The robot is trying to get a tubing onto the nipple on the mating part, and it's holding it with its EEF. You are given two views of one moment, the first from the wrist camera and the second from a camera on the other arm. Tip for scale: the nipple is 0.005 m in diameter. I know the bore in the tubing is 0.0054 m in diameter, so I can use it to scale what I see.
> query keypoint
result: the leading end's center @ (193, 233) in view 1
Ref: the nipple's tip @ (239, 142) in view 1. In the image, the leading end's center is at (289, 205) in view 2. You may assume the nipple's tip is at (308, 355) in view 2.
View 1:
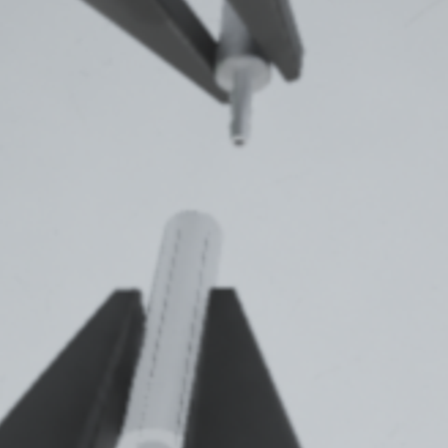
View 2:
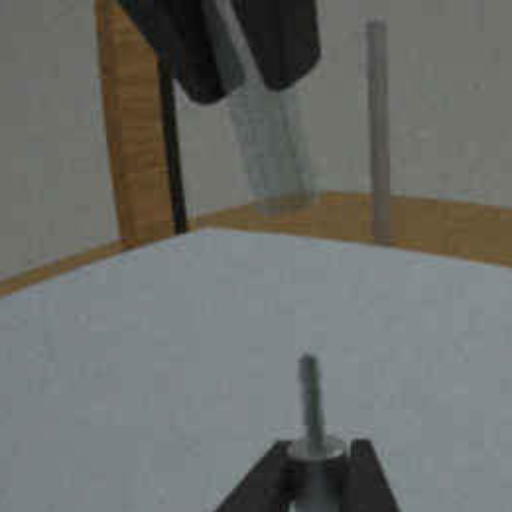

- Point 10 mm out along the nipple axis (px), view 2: (304, 306)
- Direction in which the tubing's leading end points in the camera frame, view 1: [0.01, -0.69, 0.72]
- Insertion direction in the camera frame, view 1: [0.00, -0.88, 0.48]
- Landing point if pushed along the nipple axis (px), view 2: (301, 374)
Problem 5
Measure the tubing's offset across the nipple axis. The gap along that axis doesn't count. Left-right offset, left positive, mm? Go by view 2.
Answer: 1.5 mm
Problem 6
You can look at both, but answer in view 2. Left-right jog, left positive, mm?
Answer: -1.5 mm
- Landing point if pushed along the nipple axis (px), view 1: (204, 110)
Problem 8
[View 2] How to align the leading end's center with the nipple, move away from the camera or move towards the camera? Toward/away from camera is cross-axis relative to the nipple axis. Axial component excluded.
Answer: Away
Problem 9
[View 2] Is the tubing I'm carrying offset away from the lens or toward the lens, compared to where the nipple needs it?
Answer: It's offset toward the lens.
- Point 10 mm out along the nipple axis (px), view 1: (236, 179)
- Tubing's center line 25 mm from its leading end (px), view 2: (253, 63)
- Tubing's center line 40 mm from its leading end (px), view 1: (164, 398)
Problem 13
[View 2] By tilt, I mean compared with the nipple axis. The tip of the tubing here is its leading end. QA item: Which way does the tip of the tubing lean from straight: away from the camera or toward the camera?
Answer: The tip leans 14.3° away from the camera.
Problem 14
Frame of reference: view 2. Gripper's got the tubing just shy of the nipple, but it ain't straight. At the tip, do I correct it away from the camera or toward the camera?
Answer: Toward
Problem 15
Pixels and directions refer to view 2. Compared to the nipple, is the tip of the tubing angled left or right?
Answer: Right.
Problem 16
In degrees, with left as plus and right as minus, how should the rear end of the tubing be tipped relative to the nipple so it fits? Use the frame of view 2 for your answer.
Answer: -10.1°
